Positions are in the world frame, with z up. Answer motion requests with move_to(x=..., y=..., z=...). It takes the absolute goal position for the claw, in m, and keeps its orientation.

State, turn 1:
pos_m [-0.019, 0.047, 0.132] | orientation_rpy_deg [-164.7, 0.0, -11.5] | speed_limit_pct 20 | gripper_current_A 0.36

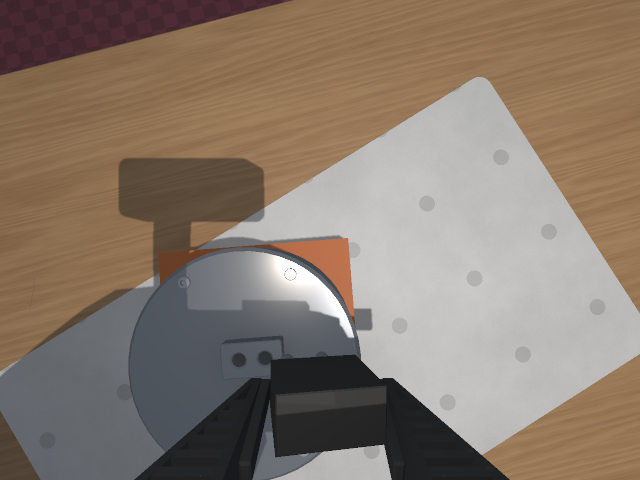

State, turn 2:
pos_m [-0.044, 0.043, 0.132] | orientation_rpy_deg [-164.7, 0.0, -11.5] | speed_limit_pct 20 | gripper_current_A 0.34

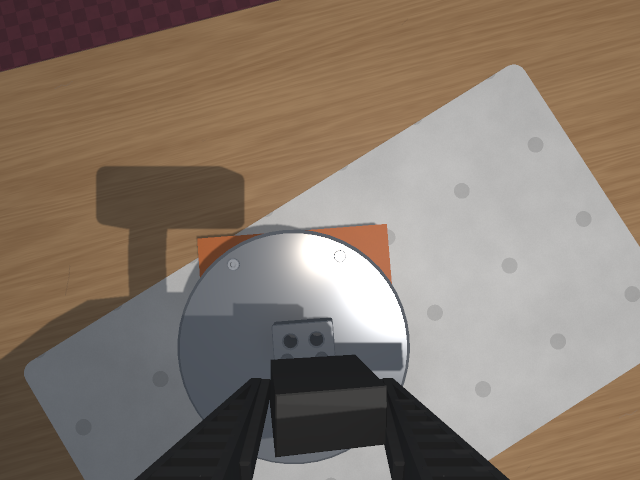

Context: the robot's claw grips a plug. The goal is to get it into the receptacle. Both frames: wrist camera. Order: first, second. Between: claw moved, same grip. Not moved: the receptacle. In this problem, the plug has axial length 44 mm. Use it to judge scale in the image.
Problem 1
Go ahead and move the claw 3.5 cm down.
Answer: move_to(x=-0.044, y=0.043, z=0.097)

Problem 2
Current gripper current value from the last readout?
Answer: 0.34 A

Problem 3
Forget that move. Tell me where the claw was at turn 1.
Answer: [-0.019, 0.047, 0.132]
